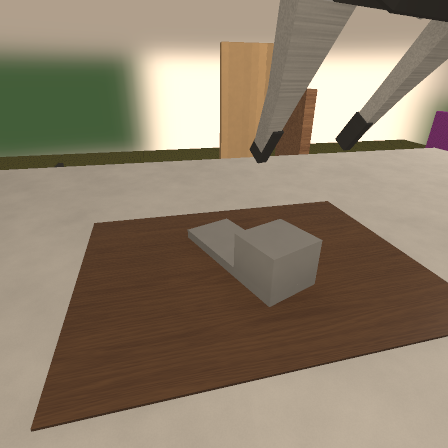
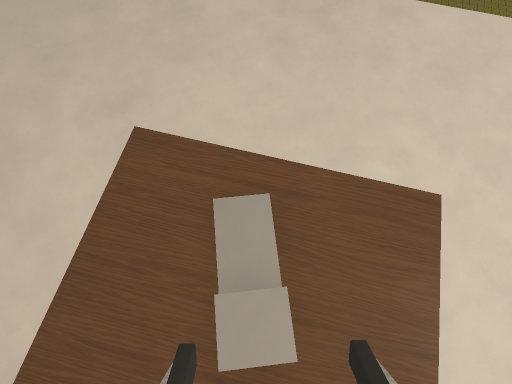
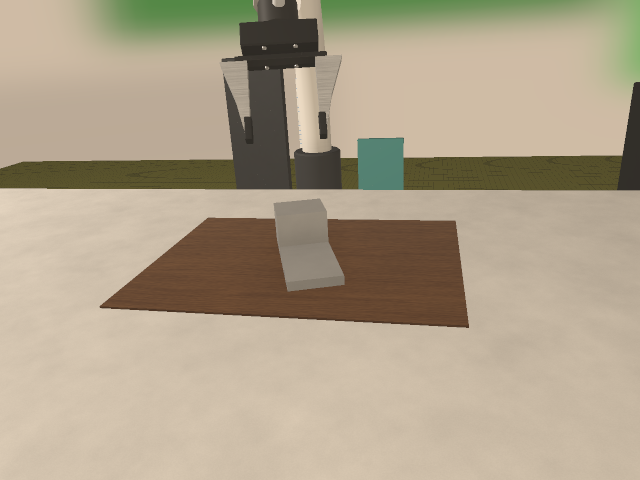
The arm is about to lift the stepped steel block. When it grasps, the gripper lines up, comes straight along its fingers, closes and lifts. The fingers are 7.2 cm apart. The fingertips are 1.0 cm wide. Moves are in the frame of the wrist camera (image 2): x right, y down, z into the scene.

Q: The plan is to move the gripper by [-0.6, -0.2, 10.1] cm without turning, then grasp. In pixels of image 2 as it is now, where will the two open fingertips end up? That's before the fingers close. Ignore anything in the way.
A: [212, 285] and [302, 283]

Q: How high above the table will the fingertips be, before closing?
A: 2.6 cm

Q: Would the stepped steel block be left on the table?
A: No.

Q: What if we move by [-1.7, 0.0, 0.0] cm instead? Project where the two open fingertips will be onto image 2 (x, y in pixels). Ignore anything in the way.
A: [159, 354] and [312, 351]

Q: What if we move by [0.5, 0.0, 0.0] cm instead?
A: [206, 354] and [358, 351]

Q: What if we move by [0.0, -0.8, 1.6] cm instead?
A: [202, 322] and [339, 320]

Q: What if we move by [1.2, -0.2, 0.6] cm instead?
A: [222, 344] and [369, 340]
